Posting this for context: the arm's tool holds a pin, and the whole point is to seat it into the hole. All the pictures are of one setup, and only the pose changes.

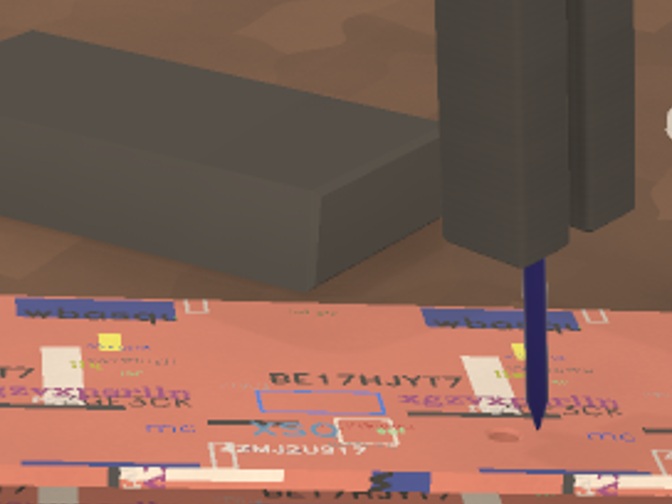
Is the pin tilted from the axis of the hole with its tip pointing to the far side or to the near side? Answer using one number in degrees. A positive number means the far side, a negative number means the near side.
7

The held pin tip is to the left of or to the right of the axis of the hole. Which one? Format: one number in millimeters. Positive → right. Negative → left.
4.3
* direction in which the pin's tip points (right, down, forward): [0.03, 0.90, 0.44]
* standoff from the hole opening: 0.6 mm

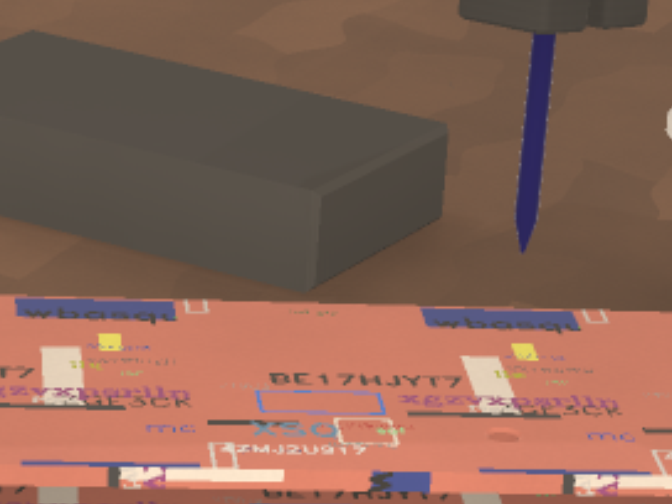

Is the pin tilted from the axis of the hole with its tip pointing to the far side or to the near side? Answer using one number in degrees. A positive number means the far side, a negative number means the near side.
-7

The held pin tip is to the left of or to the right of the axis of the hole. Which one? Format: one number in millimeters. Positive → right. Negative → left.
0.3
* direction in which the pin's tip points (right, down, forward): [-0.09, 0.98, 0.20]
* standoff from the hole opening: 24.5 mm

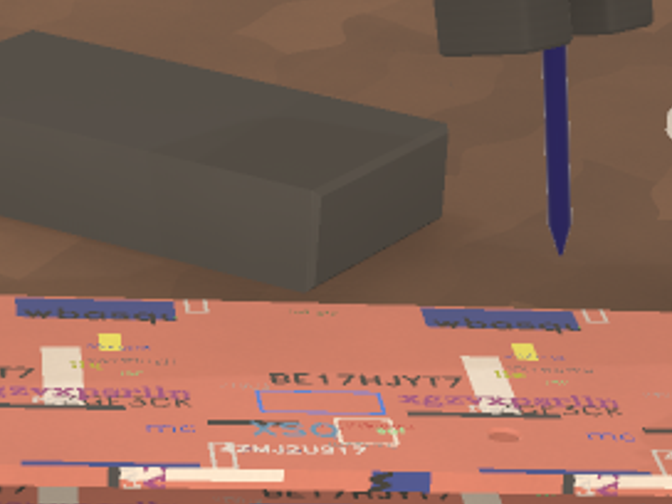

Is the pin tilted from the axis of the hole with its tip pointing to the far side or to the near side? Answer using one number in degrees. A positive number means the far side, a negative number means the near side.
8

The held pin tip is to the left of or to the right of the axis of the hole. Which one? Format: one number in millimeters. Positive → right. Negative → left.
5.0
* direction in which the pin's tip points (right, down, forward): [0.04, 0.89, 0.45]
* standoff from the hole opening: 26.0 mm

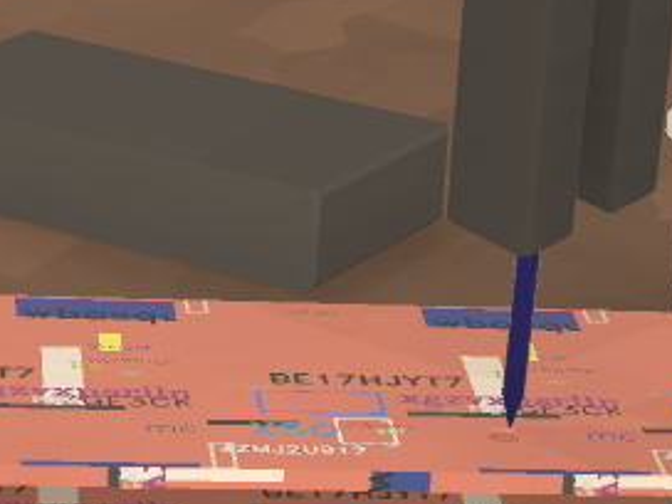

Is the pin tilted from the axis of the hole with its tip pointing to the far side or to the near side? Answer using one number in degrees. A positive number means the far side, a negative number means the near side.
0

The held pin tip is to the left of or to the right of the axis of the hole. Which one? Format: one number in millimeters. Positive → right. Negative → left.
0.7
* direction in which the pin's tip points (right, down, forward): [-0.10, 0.94, 0.33]
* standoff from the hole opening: 0.6 mm

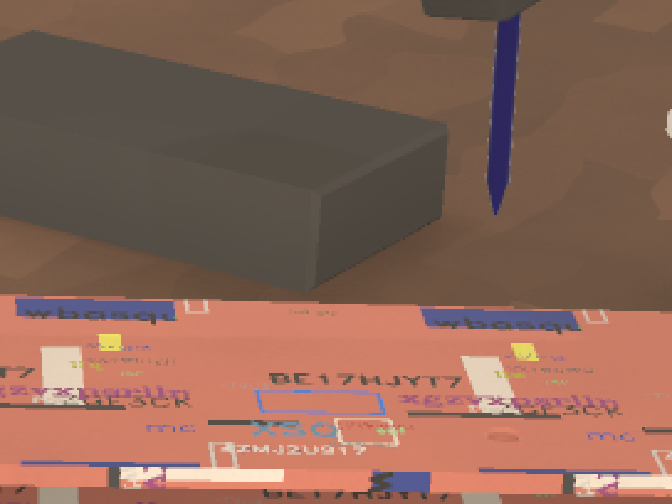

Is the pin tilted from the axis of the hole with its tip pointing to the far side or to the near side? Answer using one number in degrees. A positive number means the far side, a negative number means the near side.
0

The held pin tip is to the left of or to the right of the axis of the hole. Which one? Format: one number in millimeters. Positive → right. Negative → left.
-3.5
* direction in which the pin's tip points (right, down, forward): [-0.06, 0.95, 0.32]
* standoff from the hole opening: 28.9 mm

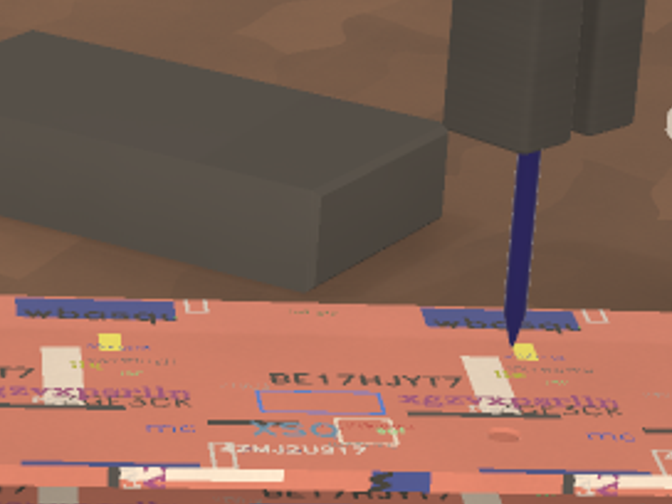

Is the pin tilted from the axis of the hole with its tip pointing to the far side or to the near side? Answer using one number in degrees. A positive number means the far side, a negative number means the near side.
0

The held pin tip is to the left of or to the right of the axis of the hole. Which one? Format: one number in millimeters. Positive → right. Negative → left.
0.0
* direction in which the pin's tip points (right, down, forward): [-0.08, 0.94, 0.32]
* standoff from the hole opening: 12.0 mm

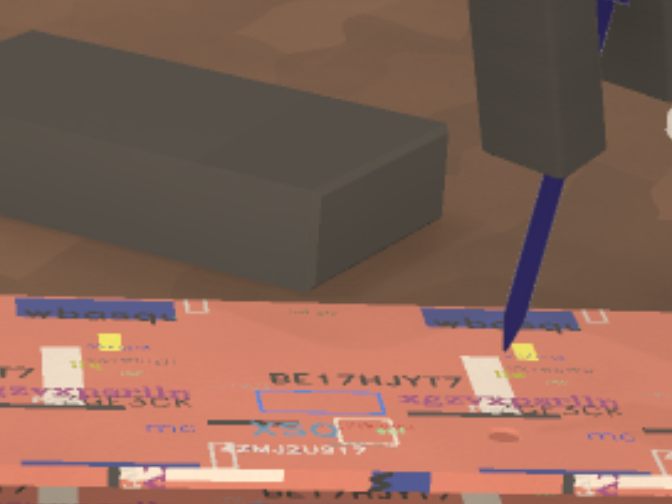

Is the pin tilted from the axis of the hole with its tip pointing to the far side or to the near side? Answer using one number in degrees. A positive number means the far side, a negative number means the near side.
-17

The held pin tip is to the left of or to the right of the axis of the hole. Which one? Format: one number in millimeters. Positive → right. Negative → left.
-0.8
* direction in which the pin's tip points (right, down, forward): [-0.27, 0.96, 0.03]
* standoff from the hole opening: 10.8 mm

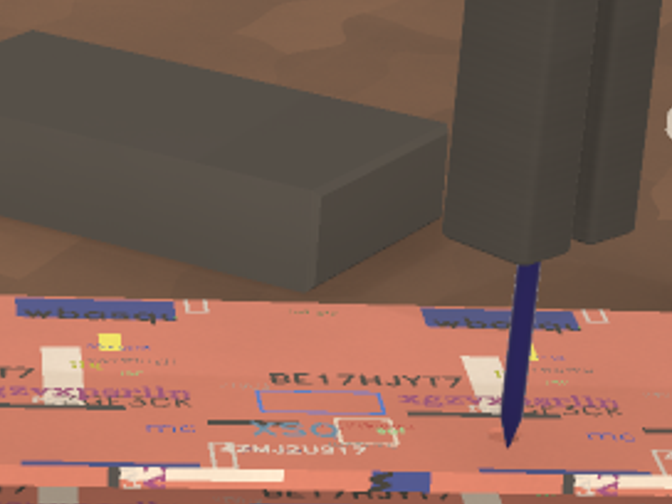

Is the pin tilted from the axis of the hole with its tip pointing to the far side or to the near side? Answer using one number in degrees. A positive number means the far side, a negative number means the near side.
2

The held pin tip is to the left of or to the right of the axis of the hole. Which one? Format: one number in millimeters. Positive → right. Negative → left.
0.6
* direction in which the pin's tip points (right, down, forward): [-0.10, 0.93, 0.36]
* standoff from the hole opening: 0.2 mm
